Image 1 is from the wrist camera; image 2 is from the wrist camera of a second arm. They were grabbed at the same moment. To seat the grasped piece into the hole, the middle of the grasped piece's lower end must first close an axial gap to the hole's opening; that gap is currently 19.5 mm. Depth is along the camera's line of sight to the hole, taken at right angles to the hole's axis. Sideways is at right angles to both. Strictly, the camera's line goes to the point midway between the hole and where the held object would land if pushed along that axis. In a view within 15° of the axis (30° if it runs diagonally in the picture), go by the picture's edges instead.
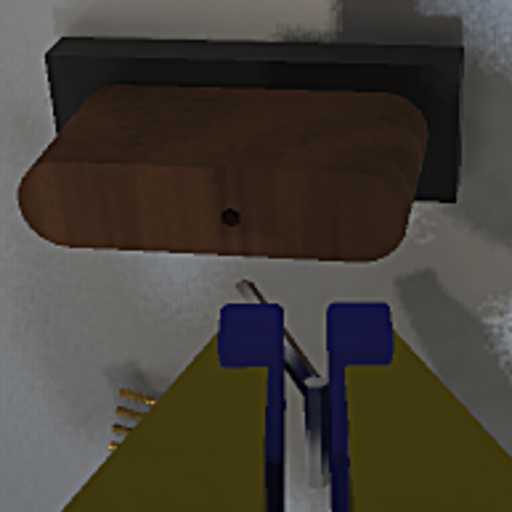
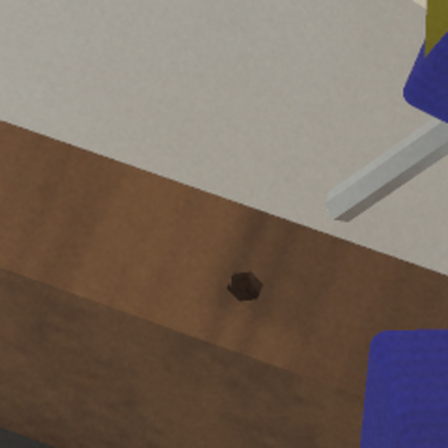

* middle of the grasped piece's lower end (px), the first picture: (243,288)
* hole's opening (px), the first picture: (230,217)
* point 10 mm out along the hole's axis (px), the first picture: (216,248)
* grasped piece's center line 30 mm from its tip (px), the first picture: (302,373)
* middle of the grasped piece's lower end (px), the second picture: (337,207)
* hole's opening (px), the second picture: (245,286)
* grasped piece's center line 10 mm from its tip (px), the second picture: (411,156)
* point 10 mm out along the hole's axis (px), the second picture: (258,230)
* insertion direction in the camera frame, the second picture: [-0.01, 0.45, 0.89]
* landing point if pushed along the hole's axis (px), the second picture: (304,319)
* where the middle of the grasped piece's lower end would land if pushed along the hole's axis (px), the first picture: (270,226)
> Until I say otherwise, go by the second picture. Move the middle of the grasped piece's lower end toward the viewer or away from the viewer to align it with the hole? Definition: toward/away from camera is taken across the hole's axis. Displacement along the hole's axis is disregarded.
away
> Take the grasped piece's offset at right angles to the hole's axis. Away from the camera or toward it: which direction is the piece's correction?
Away from the camera.
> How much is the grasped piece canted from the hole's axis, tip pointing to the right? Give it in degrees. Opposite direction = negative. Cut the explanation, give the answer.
-28
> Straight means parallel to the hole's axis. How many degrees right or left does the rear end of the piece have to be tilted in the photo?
28° left.
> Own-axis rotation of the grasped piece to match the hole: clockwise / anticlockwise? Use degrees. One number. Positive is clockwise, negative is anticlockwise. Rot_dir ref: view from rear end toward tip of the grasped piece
-2
